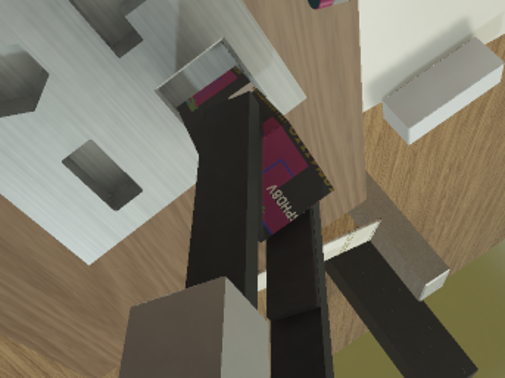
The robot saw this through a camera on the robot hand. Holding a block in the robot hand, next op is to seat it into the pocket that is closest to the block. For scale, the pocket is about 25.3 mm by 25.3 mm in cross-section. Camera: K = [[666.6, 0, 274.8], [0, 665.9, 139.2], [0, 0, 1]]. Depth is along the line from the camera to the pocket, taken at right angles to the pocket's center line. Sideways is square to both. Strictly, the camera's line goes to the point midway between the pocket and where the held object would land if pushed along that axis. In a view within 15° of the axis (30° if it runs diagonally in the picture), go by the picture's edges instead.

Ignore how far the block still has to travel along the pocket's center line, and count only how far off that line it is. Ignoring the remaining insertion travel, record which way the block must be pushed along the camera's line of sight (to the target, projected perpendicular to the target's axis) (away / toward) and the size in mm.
Toward, 4.0 mm
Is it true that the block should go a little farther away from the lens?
No
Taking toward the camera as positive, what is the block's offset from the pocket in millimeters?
-4.0 mm
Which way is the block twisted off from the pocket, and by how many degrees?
Clockwise, 2°
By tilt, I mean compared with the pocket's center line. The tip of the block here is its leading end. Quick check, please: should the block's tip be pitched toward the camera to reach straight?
Yes
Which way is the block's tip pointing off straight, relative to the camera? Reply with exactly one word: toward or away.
away
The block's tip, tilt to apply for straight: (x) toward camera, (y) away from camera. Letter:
x
